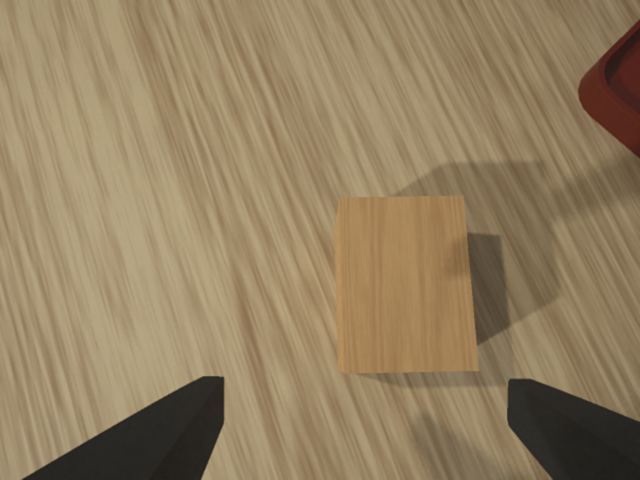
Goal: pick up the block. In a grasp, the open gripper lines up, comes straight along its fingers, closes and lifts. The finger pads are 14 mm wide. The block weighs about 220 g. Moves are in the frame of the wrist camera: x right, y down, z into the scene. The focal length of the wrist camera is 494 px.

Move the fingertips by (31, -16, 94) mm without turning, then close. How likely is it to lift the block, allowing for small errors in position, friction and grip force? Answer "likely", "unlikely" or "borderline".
likely

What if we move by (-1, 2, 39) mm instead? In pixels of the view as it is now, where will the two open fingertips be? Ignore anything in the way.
(242, 369) and (463, 371)

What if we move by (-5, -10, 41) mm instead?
(231, 336) and (450, 338)
